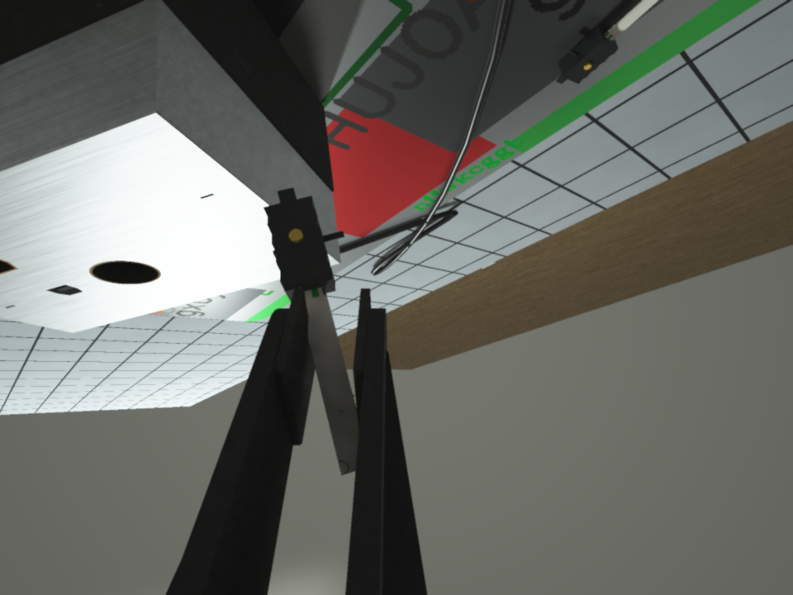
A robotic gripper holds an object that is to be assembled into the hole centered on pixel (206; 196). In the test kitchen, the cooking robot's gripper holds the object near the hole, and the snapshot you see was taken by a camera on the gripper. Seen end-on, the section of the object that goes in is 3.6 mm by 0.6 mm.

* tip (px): (285, 189)
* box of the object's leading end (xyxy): [277, 187, 294, 192]
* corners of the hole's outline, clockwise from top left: (198, 197), (212, 193), (215, 195), (201, 199)
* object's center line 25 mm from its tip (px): (312, 295)
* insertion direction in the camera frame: [-0.14, -0.94, 0.30]
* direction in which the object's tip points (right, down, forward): [-0.28, -0.91, 0.30]
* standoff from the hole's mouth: 11.8 mm
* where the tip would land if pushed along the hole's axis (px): (281, 143)
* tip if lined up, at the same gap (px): (208, 238)
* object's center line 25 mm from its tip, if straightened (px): (294, 299)
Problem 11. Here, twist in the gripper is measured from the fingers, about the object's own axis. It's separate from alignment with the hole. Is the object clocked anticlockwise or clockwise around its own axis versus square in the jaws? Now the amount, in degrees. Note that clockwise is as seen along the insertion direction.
Hard to tell from this view: somewhere between 26 degrees clockwise and 2 degrees anticlockwise. I'd look again from closer, or from another side.
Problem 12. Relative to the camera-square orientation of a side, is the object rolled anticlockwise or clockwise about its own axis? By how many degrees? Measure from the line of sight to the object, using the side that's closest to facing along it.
Hard to tell from this view: somewhere between 2 degrees clockwise and 26 degrees anticlockwise. I'd look again from closer, or from another side.
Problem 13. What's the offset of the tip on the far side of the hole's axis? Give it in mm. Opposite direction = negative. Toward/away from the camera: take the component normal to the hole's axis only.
-22.6
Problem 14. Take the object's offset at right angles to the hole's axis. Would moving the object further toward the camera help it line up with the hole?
No
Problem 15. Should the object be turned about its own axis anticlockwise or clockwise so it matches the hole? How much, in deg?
Unclear from this view: somewhere between 10 degrees anticlockwise and 38 degrees anticlockwise. A closer look or another angle would help.
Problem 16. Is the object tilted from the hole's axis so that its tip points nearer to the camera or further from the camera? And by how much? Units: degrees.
3 degrees further
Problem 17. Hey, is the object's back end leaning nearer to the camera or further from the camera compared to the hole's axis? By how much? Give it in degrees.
3 degrees nearer
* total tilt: 8 degrees
